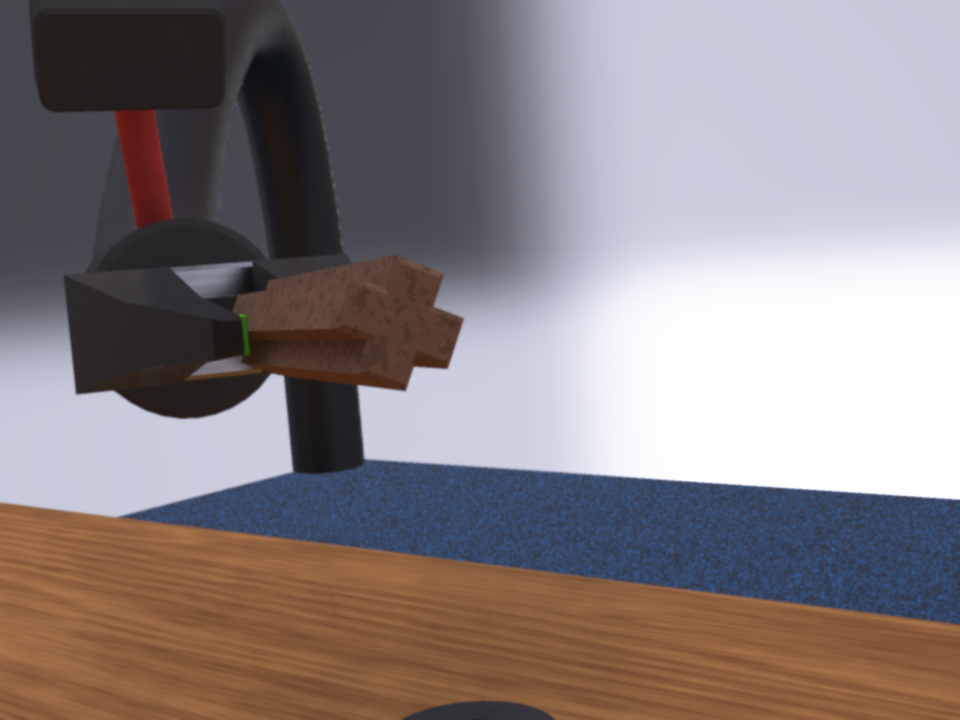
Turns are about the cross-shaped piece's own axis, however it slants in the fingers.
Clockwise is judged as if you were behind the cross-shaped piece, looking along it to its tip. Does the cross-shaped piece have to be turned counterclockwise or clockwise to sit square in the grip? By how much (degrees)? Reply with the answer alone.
24 degrees clockwise

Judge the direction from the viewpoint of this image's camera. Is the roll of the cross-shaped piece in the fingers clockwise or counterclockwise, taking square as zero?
clockwise

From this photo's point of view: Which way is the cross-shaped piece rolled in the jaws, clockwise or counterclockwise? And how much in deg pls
24 degrees clockwise

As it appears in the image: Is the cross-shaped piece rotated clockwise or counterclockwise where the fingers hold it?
clockwise
